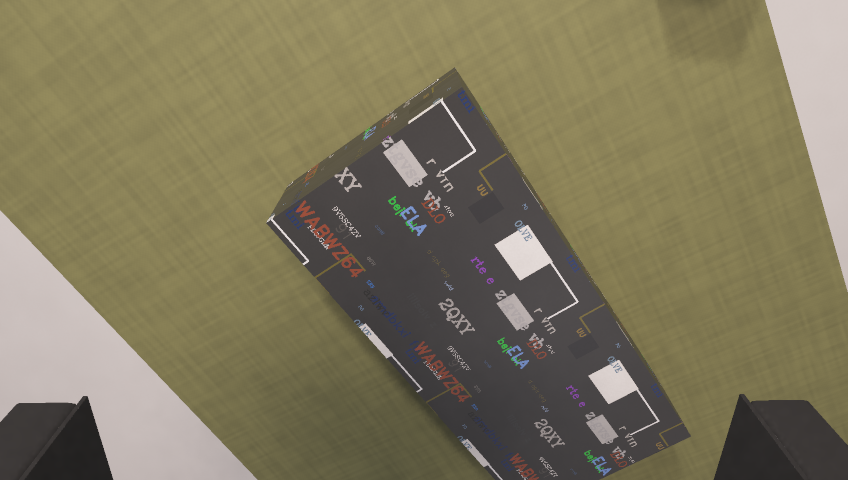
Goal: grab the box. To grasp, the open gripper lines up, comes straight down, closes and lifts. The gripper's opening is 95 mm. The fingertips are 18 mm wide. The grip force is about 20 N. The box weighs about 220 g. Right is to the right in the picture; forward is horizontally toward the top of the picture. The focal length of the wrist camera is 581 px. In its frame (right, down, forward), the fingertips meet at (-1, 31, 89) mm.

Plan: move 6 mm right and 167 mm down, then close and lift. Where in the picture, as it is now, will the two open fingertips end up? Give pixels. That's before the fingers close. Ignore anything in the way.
(314, 140) and (544, 140)

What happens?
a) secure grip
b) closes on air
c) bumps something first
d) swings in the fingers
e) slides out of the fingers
e
